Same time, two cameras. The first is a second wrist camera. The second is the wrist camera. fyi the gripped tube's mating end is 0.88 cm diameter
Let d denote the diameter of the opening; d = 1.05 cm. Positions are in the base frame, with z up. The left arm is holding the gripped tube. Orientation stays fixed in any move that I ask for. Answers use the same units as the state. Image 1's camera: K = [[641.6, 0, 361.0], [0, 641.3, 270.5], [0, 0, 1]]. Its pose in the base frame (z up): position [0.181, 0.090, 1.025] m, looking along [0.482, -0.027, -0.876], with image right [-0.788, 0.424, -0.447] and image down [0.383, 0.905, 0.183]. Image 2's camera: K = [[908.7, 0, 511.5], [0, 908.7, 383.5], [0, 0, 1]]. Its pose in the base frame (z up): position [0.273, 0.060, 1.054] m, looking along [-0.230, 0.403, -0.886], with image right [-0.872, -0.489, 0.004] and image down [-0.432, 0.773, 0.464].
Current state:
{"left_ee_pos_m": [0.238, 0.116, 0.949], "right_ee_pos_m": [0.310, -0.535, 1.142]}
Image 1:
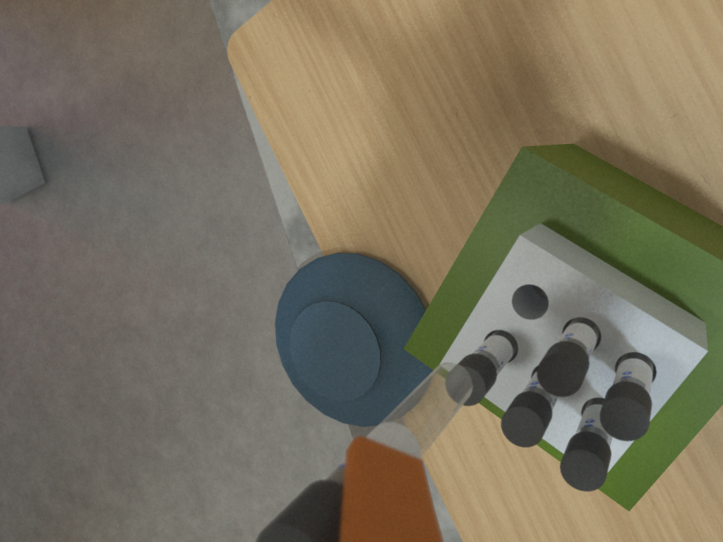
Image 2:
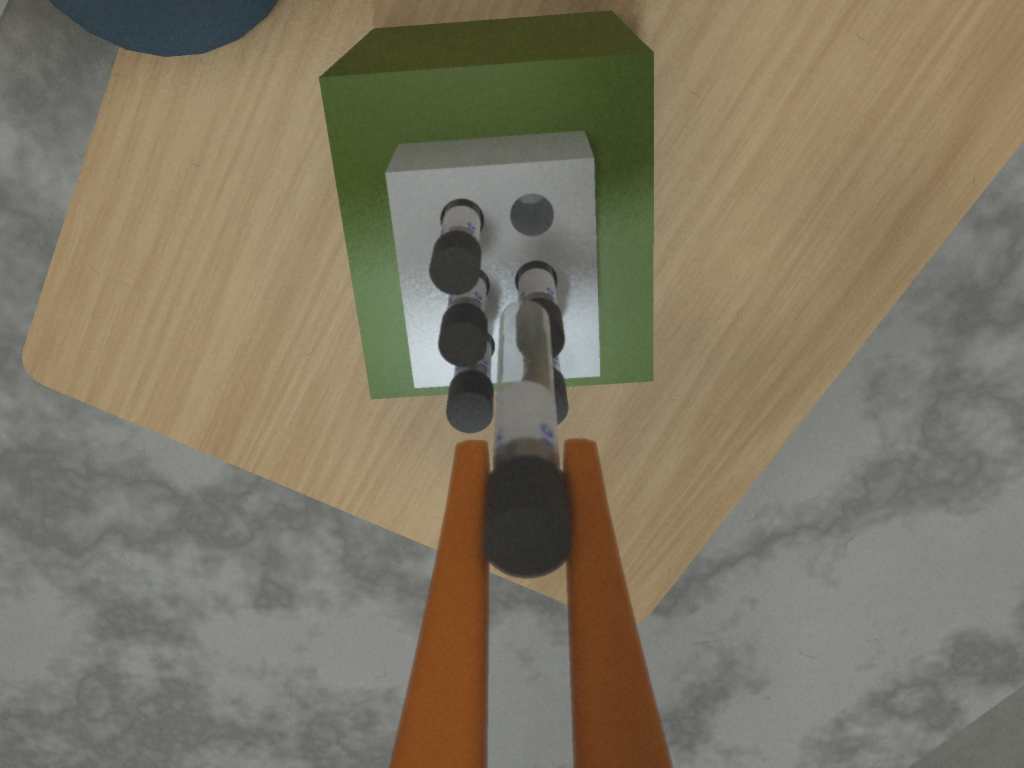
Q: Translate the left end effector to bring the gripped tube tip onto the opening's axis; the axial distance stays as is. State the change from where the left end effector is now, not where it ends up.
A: [-0.003, -0.001, 0.000]
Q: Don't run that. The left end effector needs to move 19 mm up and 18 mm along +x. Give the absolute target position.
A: [0.256, 0.116, 0.968]
